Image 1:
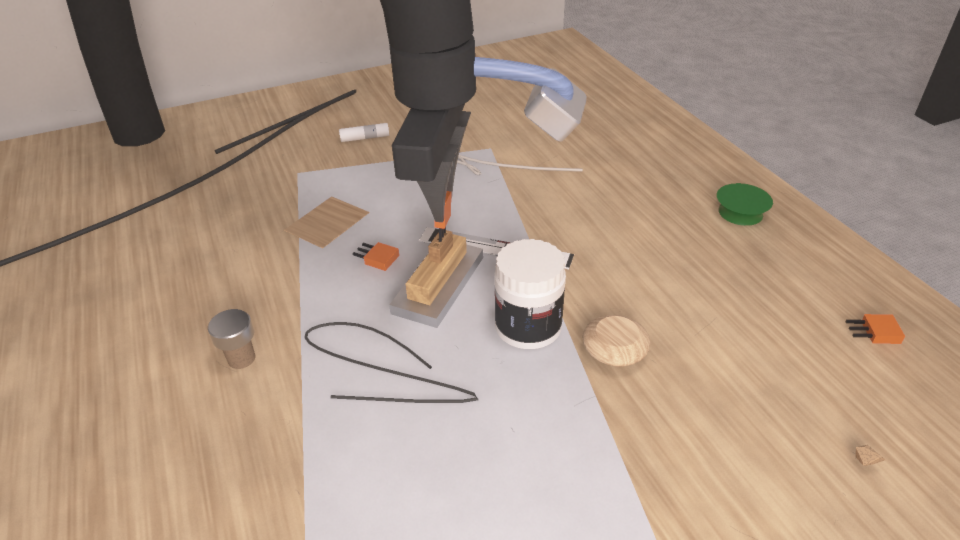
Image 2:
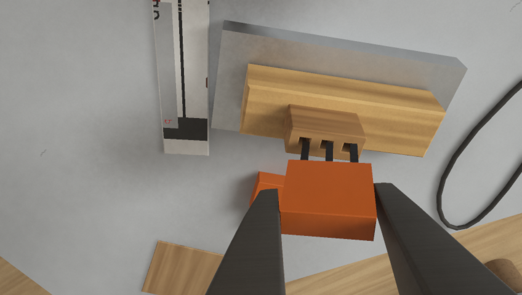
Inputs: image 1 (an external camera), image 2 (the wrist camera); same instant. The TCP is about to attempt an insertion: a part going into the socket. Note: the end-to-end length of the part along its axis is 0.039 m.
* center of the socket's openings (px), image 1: (440, 238)
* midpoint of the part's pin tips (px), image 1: (442, 237)
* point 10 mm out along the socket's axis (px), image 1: (439, 229)
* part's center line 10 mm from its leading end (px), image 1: (442, 226)
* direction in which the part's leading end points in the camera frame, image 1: [-0.05, 0.85, 0.52]
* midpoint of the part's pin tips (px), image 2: (329, 145)
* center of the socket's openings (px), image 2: (325, 145)
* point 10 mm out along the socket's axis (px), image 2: (330, 163)
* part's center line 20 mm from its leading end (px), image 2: (328, 182)
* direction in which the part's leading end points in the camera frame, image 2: [0.16, -0.56, 0.81]
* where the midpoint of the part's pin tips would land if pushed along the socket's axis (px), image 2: (328, 140)
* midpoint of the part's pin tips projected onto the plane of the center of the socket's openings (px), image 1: (442, 239)

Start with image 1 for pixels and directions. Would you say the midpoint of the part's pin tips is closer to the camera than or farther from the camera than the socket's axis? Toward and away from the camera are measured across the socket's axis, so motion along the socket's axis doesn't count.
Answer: closer

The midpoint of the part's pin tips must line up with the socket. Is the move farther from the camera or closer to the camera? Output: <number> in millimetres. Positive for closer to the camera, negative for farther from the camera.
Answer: -1

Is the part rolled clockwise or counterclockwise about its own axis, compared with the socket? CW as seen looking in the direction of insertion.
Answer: counterclockwise

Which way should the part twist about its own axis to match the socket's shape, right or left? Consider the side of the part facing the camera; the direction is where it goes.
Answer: left

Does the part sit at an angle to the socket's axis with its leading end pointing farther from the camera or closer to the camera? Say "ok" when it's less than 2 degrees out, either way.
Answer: closer

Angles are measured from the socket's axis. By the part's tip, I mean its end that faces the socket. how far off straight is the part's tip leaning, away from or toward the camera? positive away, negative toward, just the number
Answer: -9.1°

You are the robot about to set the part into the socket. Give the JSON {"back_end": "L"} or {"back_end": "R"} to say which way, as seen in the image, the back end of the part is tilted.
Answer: {"back_end": "R"}

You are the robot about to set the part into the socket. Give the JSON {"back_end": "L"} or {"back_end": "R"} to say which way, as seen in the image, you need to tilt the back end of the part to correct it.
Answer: {"back_end": "L"}

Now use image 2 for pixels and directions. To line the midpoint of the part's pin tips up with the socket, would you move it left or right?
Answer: left

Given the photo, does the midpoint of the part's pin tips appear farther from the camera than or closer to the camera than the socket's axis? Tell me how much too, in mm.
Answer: 2 mm closer

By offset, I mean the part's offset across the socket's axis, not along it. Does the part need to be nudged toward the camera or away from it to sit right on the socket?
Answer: Away from it
